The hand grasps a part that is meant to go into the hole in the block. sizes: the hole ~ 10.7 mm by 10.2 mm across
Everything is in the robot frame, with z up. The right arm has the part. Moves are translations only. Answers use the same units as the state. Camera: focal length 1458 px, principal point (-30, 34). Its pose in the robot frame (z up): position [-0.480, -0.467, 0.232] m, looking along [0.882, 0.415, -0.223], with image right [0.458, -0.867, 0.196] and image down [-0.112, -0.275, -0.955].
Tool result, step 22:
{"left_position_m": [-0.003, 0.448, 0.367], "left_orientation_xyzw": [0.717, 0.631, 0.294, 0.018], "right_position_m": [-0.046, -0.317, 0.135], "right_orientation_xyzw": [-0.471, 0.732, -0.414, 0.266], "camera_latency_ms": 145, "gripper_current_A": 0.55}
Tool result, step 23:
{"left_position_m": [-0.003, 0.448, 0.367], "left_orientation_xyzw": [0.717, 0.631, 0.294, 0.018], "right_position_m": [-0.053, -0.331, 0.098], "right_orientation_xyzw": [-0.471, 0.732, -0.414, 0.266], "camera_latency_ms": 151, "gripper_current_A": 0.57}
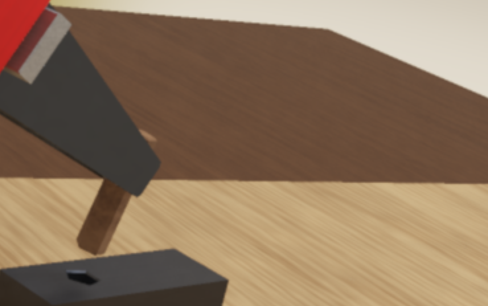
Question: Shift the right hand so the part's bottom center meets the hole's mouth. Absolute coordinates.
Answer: [-0.053, -0.331, 0.088]
